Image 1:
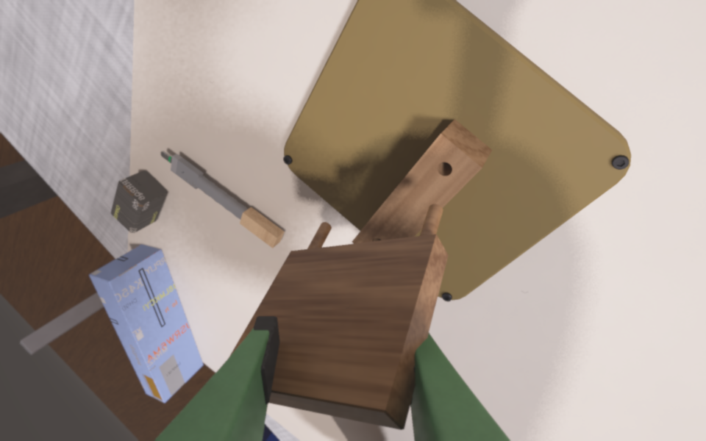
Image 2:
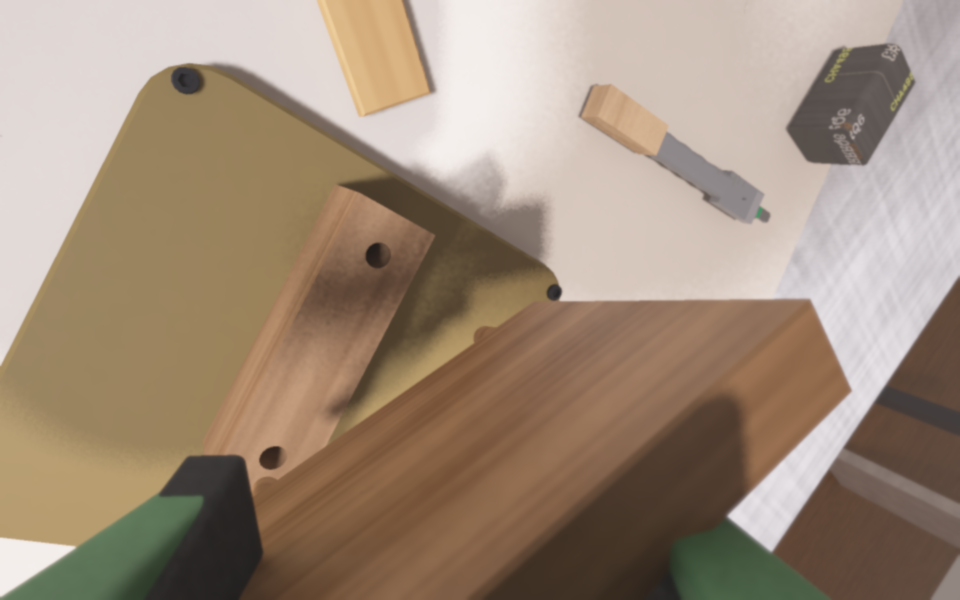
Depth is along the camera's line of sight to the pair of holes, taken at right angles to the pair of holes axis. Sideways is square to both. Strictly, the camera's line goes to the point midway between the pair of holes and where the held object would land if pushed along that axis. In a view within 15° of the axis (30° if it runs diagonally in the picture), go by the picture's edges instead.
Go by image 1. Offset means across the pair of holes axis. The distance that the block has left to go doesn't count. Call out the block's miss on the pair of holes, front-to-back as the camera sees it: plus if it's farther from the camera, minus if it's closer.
-0.7 mm
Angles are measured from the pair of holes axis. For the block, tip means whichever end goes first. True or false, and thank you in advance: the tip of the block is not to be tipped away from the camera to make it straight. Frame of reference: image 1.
False
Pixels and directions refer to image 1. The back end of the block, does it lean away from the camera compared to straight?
Yes
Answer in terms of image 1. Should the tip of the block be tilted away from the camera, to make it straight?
Yes
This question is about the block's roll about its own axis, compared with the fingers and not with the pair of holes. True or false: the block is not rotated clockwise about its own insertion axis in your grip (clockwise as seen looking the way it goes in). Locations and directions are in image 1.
True
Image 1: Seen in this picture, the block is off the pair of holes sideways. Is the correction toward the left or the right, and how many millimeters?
Toward the right, 7.0 mm
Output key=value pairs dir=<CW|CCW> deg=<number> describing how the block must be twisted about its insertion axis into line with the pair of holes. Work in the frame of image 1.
dir=CCW deg=34
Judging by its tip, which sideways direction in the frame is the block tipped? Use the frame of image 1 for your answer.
Left
